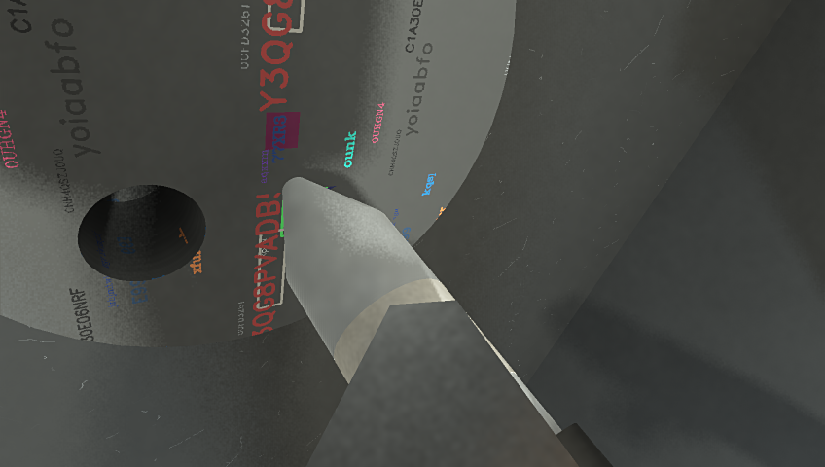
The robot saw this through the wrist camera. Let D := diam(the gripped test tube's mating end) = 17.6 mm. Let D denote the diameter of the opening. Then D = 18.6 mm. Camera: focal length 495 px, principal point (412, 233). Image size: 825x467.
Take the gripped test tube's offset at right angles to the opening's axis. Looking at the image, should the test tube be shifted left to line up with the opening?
Yes
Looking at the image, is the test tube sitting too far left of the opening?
No
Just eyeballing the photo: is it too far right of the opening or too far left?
It's too far right.
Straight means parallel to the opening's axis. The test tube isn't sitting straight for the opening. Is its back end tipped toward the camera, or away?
Away
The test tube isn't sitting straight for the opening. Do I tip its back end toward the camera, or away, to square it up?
Toward
